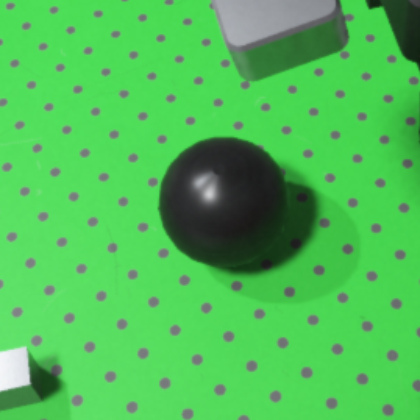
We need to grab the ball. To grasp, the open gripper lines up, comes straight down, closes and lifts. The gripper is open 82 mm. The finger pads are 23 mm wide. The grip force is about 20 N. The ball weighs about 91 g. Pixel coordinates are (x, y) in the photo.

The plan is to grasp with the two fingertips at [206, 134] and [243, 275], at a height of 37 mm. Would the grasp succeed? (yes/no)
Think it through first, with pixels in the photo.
Way in: clear.
The fingers overlap it by 29 mm from their tips.
Width at the pads: 64 mm
Once gripped, the pads press on it about 10° from head-on.
Weight: about 91 g
Center of mass: [224, 201], 1 mm horizontally from the middle of where it's gripped
The pads can hold that.
Answer: yes
